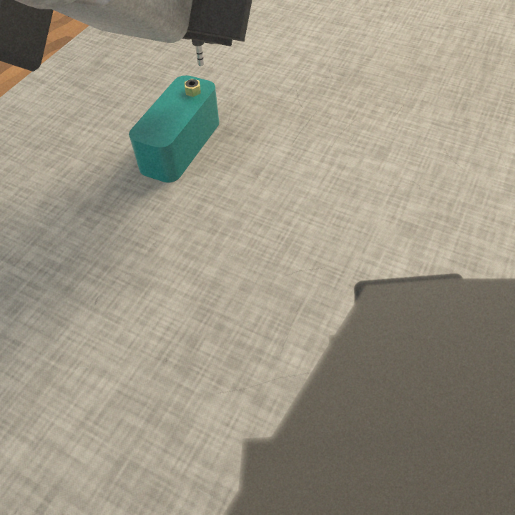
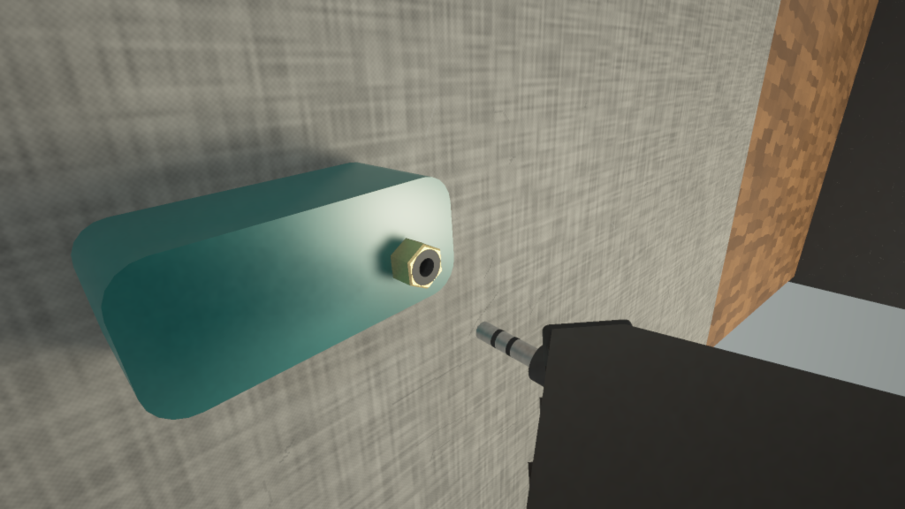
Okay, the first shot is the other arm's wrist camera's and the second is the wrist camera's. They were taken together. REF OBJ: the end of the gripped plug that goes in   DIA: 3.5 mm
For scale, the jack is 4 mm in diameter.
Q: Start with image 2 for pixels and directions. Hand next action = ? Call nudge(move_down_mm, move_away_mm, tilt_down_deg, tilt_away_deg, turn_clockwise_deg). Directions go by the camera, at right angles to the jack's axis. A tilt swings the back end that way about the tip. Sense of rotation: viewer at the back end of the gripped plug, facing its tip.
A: nudge(-6.7, -4.9, -2, 0, 0)
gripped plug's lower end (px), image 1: (201, 64)
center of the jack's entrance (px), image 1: (191, 83)
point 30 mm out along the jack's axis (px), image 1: (184, 36)
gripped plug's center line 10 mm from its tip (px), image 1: (199, 49)
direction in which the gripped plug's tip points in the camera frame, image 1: [0.02, 0.55, 0.83]
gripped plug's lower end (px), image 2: (480, 329)
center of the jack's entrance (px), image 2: (426, 267)
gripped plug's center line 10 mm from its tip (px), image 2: (522, 351)
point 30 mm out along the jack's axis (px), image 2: (552, 317)
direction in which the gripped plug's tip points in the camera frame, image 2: [-0.69, -0.28, 0.67]
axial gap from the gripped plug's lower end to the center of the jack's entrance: 14.7 mm
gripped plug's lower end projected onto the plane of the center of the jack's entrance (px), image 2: (428, 304)
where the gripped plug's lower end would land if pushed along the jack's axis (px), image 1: (204, 87)
